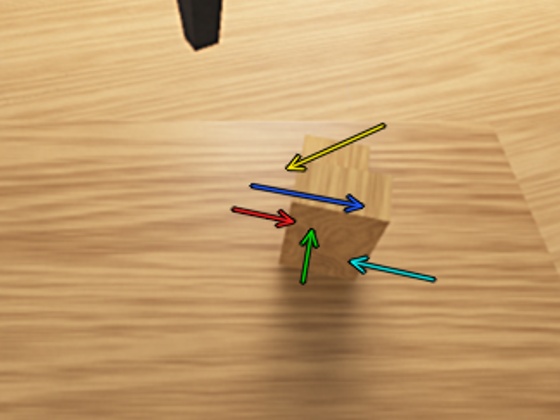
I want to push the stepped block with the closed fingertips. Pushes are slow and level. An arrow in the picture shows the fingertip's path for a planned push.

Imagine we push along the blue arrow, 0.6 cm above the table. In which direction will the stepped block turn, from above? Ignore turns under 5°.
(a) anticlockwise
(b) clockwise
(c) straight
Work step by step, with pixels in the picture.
The push goes from (252, 185) to (361, 206).
In the picture, it goes mostly right.
The center of mass is at (329, 212). Projected to the push's height, it's at (323, 231).
The push's line passes above the center of mass.
Pushing right, above the center of mass, turns it clockwise.
Answer: b
